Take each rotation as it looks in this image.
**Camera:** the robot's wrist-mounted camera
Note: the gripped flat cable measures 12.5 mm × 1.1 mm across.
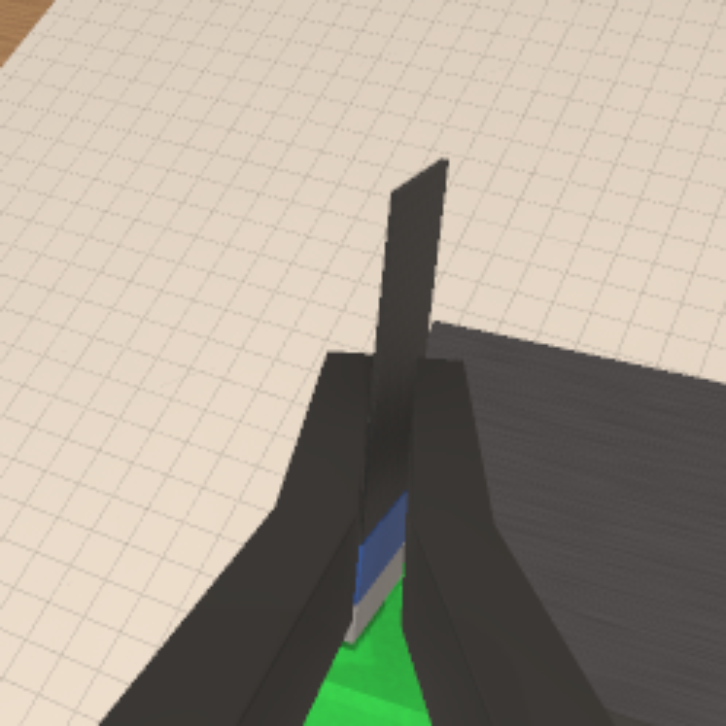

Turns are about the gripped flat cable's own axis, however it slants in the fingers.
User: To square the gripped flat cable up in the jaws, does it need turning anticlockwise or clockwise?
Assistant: Anticlockwise
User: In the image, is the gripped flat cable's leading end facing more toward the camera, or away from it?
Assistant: Away
